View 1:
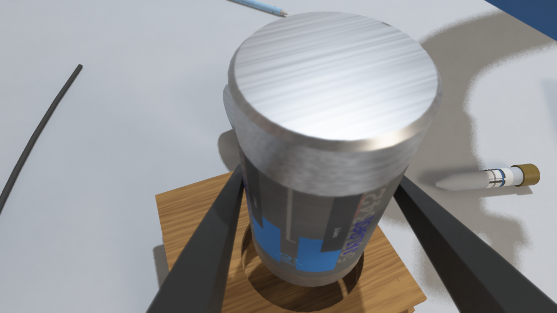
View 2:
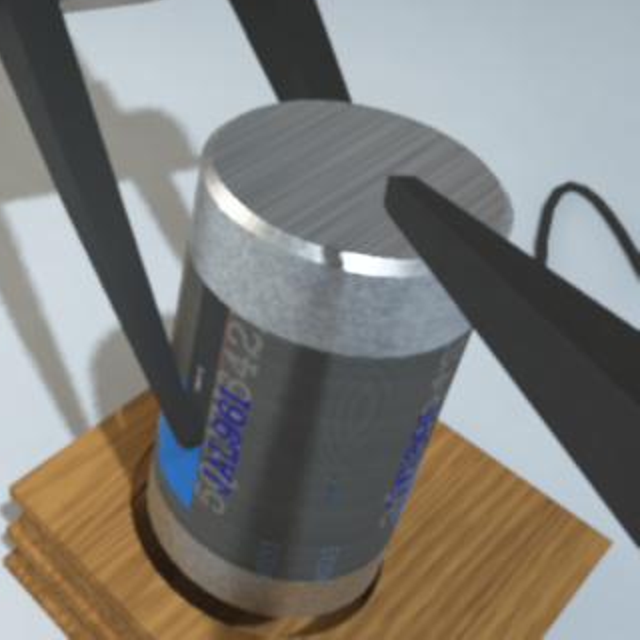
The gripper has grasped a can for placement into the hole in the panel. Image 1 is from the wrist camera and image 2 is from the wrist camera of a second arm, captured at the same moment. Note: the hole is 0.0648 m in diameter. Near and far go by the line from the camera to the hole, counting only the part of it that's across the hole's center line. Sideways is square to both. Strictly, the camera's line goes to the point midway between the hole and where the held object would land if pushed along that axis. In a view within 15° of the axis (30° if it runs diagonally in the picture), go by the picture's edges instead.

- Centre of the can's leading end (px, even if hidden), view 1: [307, 231]
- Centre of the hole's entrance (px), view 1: [302, 247]
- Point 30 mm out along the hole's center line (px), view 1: [304, 218]
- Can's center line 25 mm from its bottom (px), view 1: [311, 207]
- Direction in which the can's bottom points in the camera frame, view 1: [0.00, 0.60, 0.80]
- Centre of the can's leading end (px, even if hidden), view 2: [261, 514]
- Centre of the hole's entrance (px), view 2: [254, 514]
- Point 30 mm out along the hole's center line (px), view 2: [279, 442]
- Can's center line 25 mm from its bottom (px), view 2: [279, 447]
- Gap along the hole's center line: 8.8 mm
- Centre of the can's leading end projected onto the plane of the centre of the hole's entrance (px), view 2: [254, 534]
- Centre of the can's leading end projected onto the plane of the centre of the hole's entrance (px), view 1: [306, 238]
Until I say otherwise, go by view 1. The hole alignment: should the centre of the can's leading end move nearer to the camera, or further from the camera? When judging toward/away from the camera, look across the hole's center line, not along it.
Nearer
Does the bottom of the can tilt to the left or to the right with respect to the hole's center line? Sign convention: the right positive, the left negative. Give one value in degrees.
-0.9
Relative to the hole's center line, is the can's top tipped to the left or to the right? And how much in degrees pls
0.9° right
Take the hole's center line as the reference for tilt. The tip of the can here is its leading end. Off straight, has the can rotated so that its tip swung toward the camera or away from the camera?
Away from the camera
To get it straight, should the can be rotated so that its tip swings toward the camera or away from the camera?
Toward the camera
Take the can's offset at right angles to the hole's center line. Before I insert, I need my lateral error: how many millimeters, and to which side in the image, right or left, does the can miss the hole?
2.0 mm, right
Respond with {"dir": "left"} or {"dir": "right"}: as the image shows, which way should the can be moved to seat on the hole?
{"dir": "left"}
